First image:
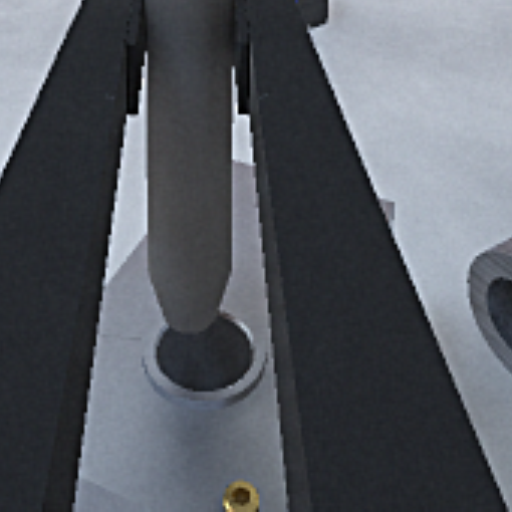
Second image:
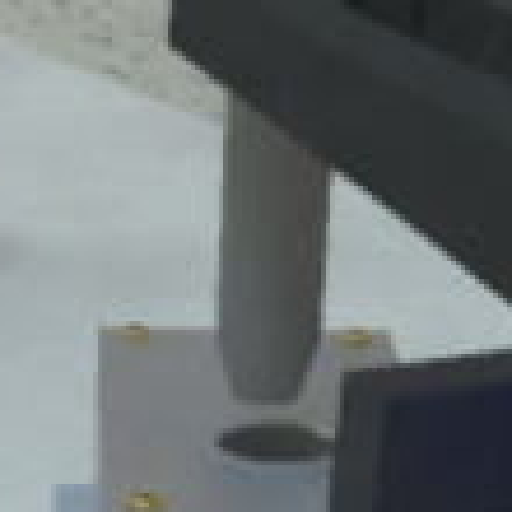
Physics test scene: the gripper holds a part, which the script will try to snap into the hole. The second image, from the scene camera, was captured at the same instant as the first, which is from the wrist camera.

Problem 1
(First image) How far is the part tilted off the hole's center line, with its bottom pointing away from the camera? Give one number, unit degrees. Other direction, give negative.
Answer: 1

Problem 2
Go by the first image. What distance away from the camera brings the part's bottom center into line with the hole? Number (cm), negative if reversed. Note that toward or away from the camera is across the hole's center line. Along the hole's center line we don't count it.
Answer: 0.03

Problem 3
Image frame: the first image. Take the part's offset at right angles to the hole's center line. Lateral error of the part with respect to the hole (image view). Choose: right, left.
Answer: Left

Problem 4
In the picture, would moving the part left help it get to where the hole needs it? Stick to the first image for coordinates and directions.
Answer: No
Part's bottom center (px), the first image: [190, 311]
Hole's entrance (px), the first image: [204, 347]
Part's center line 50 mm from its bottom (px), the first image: [189, 21]
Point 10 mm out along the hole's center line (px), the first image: [204, 292]
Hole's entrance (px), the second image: [277, 441]
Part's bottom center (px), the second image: [265, 394]
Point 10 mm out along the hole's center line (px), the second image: [281, 368]
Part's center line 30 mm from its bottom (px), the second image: [278, 163]
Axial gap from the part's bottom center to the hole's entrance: 0.69 cm
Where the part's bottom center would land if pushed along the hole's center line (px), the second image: [262, 444]
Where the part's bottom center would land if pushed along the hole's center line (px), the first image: [190, 349]

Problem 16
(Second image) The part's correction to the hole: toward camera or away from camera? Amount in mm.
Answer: Away from camera, 1.5 mm.

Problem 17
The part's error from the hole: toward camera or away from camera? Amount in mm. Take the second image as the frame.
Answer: Toward camera, 1.5 mm.
